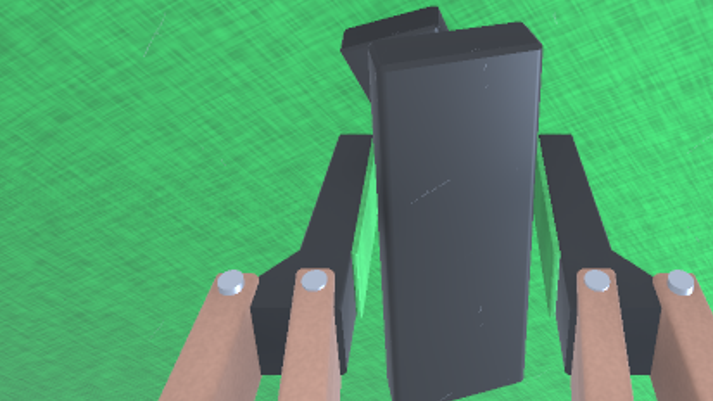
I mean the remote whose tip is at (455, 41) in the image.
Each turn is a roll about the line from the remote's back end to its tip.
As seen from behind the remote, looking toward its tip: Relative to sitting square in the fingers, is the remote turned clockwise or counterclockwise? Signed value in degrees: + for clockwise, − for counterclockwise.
16
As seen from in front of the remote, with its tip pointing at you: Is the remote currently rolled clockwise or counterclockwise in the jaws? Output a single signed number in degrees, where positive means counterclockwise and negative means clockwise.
16
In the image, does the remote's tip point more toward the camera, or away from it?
Toward
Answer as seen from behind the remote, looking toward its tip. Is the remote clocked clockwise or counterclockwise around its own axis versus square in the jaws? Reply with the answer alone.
Clockwise
